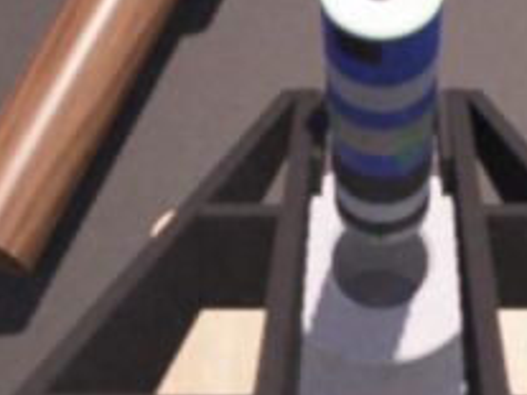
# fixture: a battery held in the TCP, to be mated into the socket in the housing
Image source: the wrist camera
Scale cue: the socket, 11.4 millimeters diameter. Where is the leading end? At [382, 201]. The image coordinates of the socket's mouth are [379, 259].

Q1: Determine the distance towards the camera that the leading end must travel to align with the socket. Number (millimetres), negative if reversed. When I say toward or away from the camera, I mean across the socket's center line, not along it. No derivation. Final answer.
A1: 2.4
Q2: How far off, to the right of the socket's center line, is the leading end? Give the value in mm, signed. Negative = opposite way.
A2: 0.3
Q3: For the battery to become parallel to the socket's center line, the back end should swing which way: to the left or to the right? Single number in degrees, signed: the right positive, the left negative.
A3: 0
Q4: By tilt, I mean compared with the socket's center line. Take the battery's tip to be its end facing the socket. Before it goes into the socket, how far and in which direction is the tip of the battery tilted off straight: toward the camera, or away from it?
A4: 3° toward the camera
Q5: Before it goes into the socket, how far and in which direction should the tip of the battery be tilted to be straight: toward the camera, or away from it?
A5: 3° away from the camera
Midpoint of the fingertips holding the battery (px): [381, 109]
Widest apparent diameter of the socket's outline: 99 px
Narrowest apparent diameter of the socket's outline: 93 px
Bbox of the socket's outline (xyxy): [330, 213, 429, 306]
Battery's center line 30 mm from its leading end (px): [381, 64]
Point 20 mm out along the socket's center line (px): [379, 192]
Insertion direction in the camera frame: [0.00, 0.45, 0.89]
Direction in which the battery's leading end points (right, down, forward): [0.00, 0.49, 0.87]
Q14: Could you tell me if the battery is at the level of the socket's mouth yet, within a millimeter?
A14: No
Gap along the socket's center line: 11.5 mm
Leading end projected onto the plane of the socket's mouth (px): [382, 239]
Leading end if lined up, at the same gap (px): [379, 222]
